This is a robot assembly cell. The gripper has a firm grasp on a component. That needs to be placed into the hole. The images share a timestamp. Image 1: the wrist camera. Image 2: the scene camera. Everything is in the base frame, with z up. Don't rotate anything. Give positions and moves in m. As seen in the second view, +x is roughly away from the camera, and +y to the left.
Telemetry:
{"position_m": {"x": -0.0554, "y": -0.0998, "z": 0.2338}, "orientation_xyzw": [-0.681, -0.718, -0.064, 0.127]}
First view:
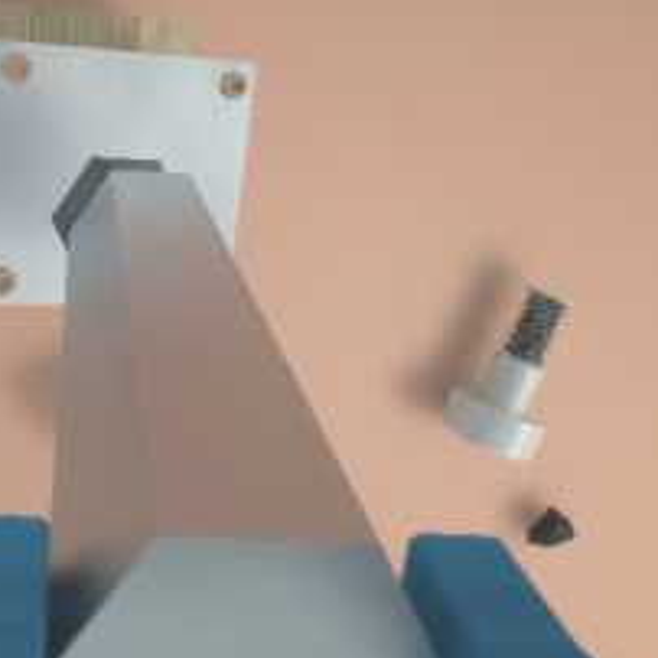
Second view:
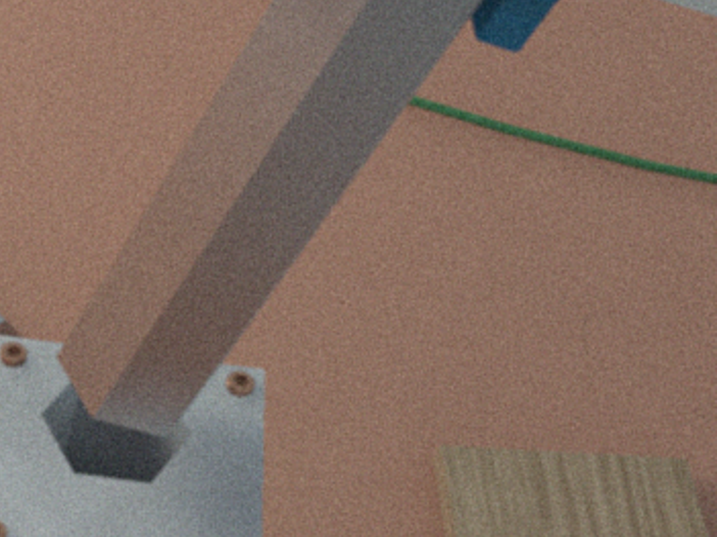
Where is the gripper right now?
{"x": -0.0554, "y": -0.0998, "z": 0.2338}

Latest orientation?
[-0.681, -0.718, -0.064, 0.127]

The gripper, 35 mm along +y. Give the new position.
{"x": -0.0554, "y": -0.0648, "z": 0.2338}
